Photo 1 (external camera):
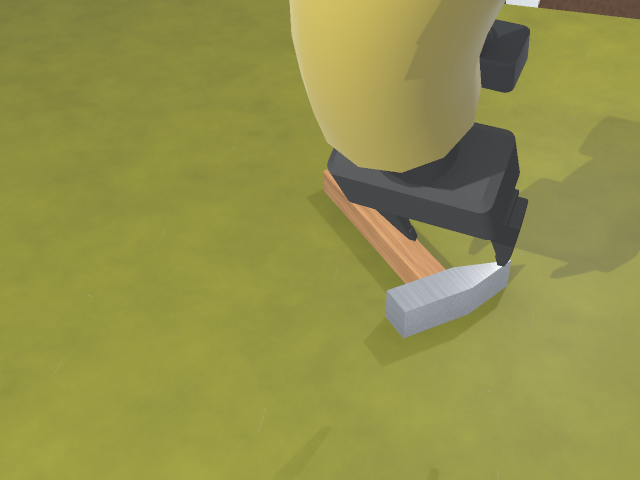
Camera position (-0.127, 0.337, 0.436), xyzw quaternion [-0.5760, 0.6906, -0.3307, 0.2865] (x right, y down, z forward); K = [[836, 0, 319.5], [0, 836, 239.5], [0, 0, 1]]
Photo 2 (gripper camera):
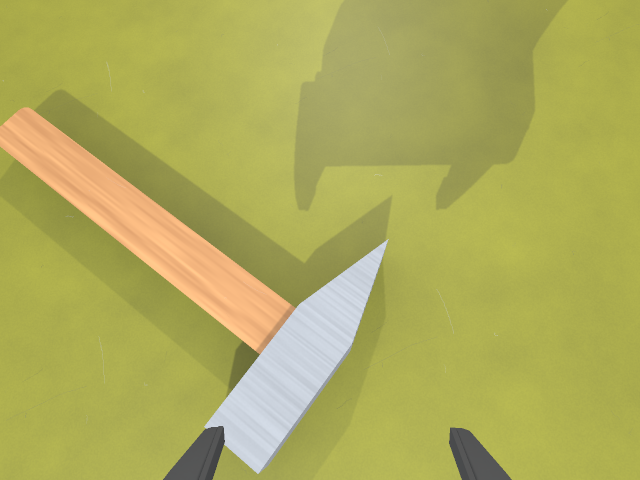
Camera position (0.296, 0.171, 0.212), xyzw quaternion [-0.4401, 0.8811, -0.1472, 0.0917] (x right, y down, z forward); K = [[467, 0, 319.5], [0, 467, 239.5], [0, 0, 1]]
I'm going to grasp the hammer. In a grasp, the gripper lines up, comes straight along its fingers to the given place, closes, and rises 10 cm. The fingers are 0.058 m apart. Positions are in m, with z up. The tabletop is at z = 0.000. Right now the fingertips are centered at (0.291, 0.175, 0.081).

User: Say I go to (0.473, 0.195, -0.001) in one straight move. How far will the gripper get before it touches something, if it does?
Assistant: About 0.149 m

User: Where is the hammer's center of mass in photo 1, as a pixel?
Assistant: (435, 289)
